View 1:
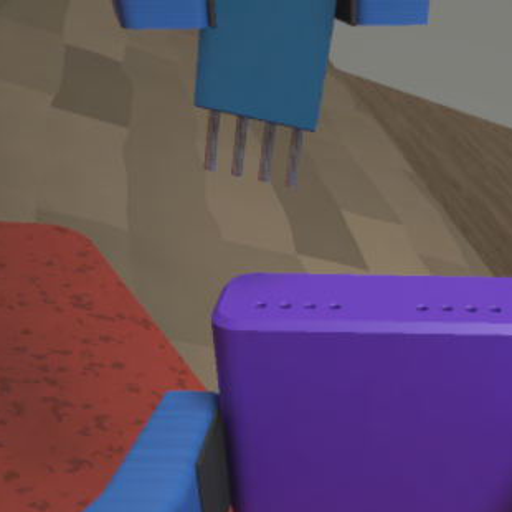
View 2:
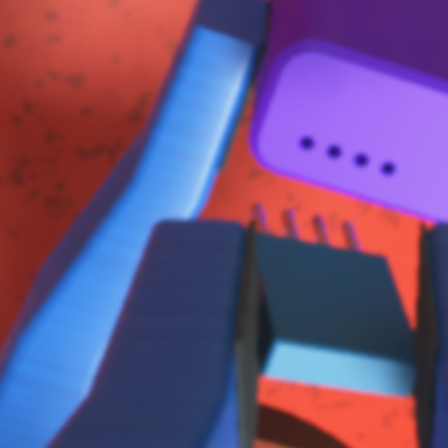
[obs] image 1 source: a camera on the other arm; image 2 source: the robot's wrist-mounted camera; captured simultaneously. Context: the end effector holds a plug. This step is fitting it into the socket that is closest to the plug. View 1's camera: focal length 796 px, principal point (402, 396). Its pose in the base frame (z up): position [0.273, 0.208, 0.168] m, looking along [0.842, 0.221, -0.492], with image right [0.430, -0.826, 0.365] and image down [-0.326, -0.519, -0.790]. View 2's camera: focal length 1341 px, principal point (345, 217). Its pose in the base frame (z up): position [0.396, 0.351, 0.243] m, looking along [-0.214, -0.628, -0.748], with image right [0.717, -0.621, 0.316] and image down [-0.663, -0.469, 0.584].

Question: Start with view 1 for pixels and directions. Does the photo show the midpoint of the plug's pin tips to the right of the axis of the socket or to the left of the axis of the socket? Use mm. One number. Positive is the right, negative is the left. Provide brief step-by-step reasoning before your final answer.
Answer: Tip at (249, 177), socket at (297, 305)
Gap along the axis ≈ 18.1 mm
Pushed straight in, it lands at (259, 304)
Its miss has a component of 38.1 px to the left
Scale that way ≈ 7.09 px/mm
Offset = 38.1 / 7.09 = 5.4 mm
Final answer: -5.4
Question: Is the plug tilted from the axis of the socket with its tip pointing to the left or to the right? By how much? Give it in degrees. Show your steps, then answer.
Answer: Tip at (249, 177)
20 mm back along its center line: (269, 12)
If it were straight, that would be at (237, 8)
The difference has a component of 32.3 px to the right
At about 8.62 px/mm, that's 32.3 / 8.62 = 3.7 mm
Its rear end leans asin(3.7 / 20) = 11° that way, so its tip points to the left
Final answer: left, 11°
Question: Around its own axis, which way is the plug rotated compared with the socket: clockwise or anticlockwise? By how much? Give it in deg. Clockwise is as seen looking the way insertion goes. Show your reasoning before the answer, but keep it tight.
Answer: Across its tip, its midline runs from (204, 168) to (294, 186)
Matched to the socket, that would run from (204, 168) to (294, 187)
So it's rolled about 0°
Final answer: 0°
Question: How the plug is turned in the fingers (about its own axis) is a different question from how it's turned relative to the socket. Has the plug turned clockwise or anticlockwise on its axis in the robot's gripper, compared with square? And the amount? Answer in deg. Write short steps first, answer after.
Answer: Across its tip, its midline runs from (204, 168) to (294, 186)
Square in the fingers, that would run from (204, 172) to (293, 182)
So it's rolled about 19° clockwise
Final answer: clockwise, 19°
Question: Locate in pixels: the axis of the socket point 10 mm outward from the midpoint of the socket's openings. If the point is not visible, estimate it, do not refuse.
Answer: (294, 238)
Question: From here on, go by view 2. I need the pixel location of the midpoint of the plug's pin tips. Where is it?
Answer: (301, 216)
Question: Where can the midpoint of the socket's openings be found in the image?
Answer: (347, 156)
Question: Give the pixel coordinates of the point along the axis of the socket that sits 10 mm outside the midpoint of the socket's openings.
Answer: (347, 196)
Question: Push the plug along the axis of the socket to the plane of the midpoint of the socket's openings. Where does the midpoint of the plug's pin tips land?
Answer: (305, 140)
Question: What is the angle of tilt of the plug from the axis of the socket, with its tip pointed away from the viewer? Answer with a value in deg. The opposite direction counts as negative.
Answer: -3
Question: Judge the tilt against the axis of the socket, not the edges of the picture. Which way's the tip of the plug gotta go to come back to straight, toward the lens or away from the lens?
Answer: Away
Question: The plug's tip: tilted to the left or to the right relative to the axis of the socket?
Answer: left
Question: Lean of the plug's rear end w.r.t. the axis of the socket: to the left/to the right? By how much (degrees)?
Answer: right, 10°
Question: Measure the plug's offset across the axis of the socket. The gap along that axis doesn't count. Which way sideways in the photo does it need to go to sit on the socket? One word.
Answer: right
